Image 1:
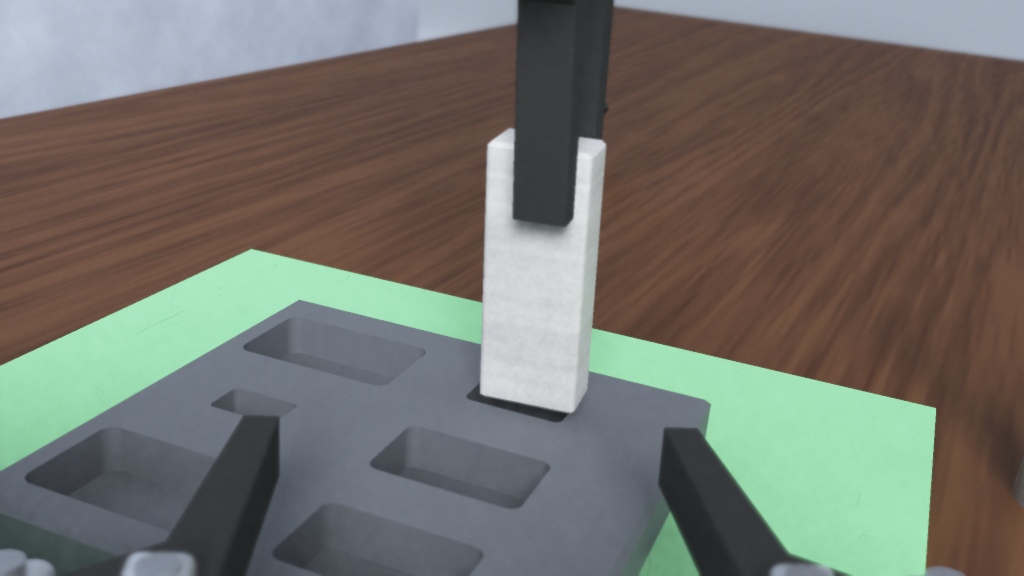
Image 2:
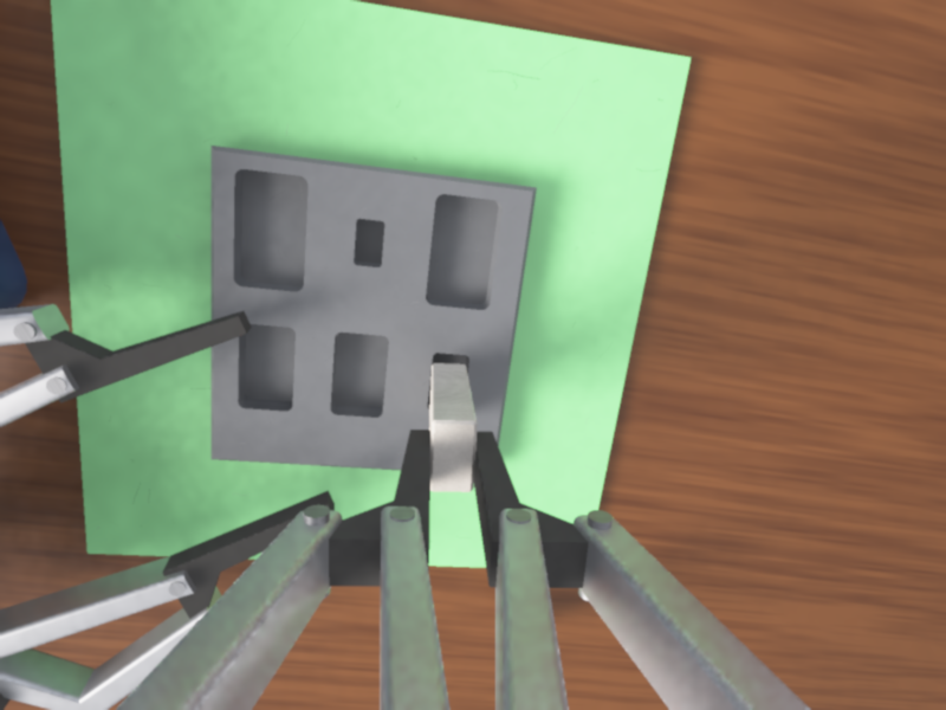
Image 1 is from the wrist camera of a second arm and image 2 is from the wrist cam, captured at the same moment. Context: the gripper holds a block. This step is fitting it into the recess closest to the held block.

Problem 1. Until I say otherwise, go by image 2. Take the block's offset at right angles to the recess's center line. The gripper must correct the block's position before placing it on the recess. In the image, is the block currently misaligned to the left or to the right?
To the left

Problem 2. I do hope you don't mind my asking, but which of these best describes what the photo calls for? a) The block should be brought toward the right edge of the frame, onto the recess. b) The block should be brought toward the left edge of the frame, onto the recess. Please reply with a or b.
a

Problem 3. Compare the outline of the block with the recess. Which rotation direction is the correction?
Clockwise

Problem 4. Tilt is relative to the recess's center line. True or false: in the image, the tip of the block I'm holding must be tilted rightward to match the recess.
False

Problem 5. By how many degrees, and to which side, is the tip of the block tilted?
2° to the right

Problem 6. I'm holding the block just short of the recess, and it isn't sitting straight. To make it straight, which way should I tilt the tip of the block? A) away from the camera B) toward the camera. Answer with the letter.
B

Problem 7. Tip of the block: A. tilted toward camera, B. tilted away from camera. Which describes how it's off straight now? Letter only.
B

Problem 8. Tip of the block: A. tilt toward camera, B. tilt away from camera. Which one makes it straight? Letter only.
A

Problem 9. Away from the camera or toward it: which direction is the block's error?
Away from the camera.
